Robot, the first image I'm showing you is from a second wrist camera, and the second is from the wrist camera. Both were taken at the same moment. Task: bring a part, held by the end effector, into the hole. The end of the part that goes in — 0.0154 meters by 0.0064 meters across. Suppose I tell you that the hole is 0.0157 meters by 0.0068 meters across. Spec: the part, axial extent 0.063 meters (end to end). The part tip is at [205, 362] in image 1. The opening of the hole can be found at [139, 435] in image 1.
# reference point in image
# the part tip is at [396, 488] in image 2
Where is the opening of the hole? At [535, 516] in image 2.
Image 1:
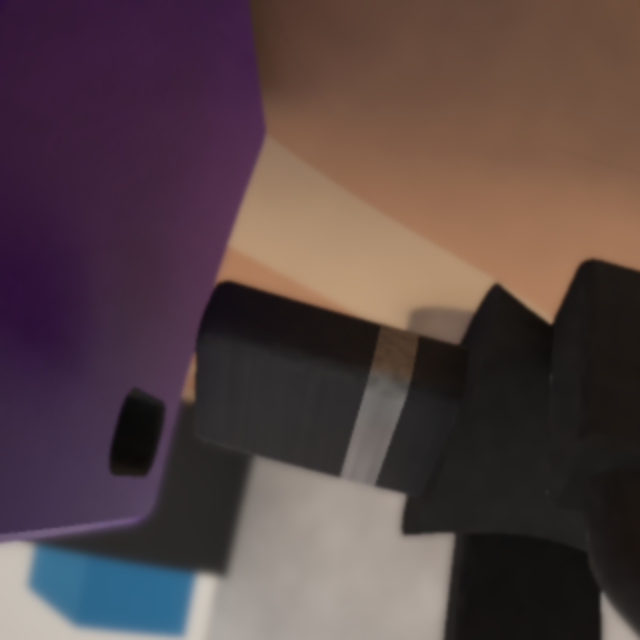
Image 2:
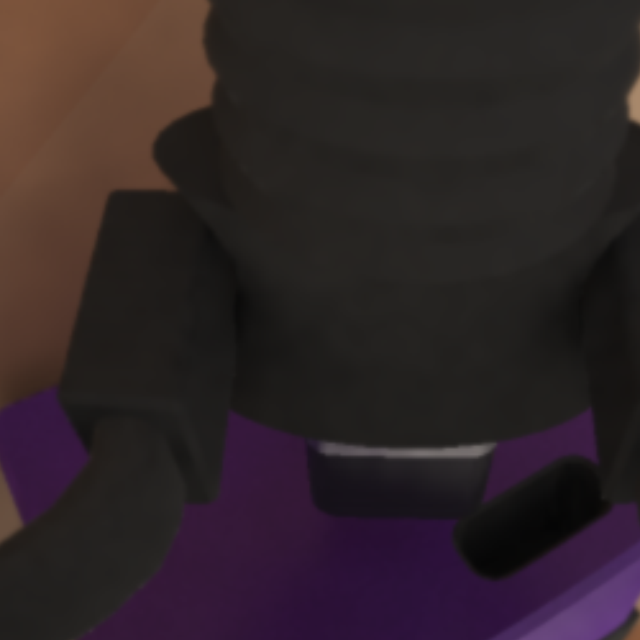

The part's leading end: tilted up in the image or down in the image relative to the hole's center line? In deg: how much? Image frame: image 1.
0°

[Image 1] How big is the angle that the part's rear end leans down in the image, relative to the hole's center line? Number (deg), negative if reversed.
0

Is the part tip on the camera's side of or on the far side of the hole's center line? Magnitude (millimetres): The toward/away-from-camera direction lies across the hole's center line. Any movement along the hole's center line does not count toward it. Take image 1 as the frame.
Camera's side, 10.8 mm

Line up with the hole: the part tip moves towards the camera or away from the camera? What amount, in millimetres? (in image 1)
Away, 10.8 mm

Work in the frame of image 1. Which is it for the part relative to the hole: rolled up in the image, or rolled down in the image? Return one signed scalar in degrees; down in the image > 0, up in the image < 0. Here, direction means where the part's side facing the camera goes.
-32

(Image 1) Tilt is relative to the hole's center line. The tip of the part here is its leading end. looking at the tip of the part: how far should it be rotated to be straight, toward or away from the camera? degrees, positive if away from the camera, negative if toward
+2°

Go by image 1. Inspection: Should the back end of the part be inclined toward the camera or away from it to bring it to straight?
The back end should be inclined 2° toward the camera.
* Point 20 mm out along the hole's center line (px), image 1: [346, 494]
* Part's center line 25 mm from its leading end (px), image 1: [507, 442]
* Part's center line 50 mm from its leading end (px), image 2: [423, 60]
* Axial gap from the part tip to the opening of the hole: 6.6 mm
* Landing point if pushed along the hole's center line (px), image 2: [397, 516]
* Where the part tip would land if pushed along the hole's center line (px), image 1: [130, 338]

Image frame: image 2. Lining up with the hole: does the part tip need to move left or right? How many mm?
Right, 13.1 mm

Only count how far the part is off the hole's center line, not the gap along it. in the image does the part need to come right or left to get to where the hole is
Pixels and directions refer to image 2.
right
